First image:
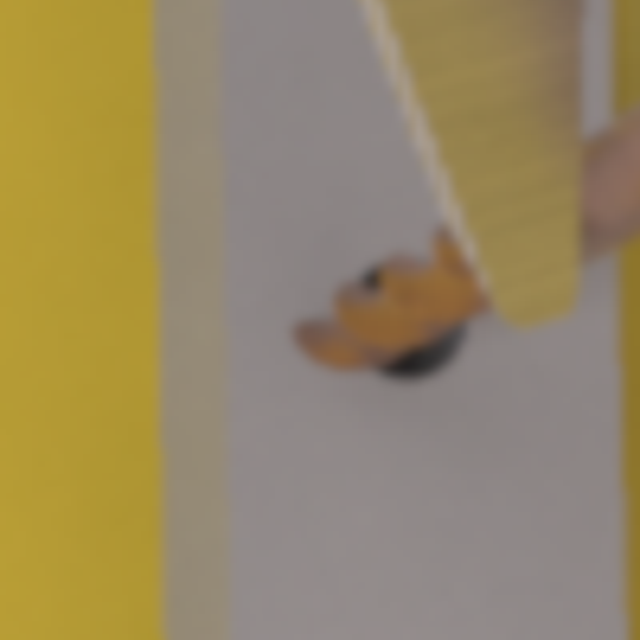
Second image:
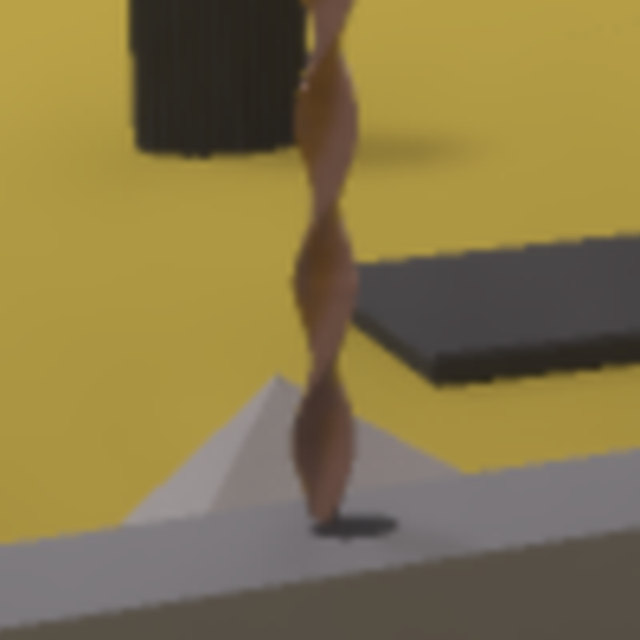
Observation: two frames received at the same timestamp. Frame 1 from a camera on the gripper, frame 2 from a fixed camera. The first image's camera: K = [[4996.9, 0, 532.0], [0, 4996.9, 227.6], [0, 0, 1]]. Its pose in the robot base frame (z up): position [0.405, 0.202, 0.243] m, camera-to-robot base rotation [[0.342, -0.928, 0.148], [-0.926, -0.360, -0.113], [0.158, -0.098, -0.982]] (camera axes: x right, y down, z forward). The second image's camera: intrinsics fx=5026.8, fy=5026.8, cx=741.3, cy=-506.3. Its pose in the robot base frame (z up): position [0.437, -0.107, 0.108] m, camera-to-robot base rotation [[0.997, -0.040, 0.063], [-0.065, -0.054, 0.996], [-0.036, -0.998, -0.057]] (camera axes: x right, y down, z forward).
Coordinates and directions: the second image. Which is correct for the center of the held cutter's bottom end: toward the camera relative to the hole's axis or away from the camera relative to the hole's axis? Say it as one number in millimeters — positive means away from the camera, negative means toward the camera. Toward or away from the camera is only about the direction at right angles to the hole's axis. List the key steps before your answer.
Leading end at (322, 512), hole at (355, 527)
Gap along the axis ≈ 0.3 mm
Pushed straight in, it lands at (322, 517)
Its miss has a component of 11.8 px away from the camera
Scale that way ≈ 4.42 px/mm
Offset = 11.8 / 4.42 = 2.7 mm
=> 2.7
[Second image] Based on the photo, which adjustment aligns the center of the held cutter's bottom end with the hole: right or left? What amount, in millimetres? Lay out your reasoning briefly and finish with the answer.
Leading end at (322, 512), hole at (355, 527)
Gap along the axis ≈ 0.3 mm
Pushed straight in, it lands at (322, 517)
Its miss has a component of 33.0 px left
Scale that way ≈ 17.28 px/mm
Offset = 33.0 / 17.28 = 1.9 mm
=> Right, 1.9 mm
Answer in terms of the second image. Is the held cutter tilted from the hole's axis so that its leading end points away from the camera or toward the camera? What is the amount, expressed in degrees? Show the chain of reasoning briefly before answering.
If it were straight, the held cutter would be seen about 76° from end-on
It's seen about 72° from end-on
Its tail end leans 76 - 72 = 4° toward the camera, so its leading end points away from the camera
=> Away, 4°
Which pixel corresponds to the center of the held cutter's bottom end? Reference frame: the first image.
(334, 339)
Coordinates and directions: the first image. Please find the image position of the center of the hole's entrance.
(407, 318)
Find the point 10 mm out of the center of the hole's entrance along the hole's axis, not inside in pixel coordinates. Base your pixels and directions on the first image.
(439, 298)
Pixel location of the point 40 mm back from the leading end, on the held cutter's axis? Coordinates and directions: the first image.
(554, 219)
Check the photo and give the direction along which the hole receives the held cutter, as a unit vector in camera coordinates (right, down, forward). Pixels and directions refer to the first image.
[-0.16, 0.10, 0.98]
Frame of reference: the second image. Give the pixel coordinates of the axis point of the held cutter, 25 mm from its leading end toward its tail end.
(326, 92)
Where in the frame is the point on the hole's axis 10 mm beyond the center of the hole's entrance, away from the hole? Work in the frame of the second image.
(348, 356)
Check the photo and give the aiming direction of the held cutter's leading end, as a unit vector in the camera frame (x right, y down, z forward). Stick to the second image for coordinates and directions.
[-0.02, 0.99, 0.11]
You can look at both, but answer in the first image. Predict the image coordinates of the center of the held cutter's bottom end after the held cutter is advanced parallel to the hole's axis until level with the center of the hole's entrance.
(333, 339)
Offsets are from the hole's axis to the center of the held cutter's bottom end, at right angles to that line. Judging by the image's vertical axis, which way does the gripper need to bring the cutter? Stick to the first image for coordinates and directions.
Up
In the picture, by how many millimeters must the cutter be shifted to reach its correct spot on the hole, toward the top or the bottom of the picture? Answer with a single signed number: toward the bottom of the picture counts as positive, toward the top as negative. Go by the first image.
-0.9 mm
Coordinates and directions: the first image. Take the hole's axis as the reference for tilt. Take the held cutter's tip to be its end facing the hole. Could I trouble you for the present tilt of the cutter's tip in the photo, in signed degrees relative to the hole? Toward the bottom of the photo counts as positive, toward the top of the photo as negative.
+2°
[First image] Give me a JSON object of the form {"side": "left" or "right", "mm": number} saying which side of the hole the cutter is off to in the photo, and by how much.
{"side": "left", "mm": 3.2}
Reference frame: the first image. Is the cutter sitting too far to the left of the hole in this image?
Yes
